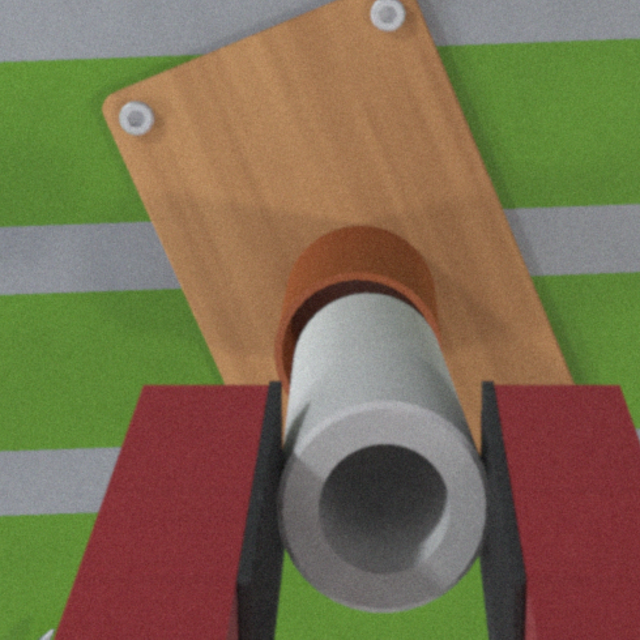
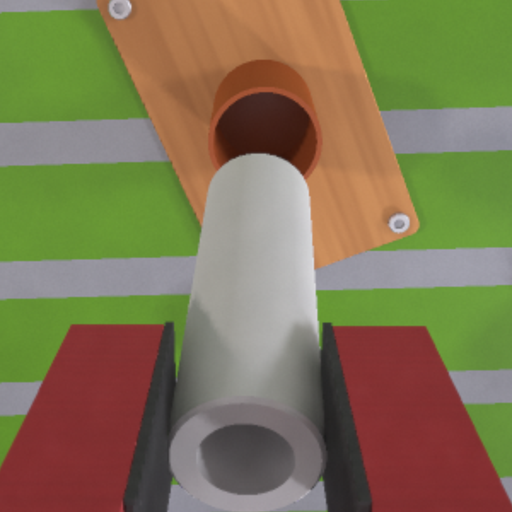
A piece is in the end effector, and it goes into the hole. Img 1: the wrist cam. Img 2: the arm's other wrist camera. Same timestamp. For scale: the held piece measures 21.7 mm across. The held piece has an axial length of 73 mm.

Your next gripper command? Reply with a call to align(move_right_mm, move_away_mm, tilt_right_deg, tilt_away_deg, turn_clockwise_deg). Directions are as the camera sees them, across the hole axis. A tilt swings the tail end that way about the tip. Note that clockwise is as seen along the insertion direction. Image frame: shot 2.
align(2.0, -5.3, 2, -7, 0)
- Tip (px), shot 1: (367,367)
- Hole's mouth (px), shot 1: (358,353)
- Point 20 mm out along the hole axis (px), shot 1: (356,395)
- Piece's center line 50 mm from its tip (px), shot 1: (377,452)
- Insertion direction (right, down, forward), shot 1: [0.00, -0.18, 0.98]
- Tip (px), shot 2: (258,199)
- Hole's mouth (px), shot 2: (265,143)
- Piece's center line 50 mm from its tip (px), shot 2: (250,350)
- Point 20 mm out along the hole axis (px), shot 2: (266,170)
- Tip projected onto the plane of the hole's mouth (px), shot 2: (257,165)
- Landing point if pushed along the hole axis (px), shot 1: (369,320)
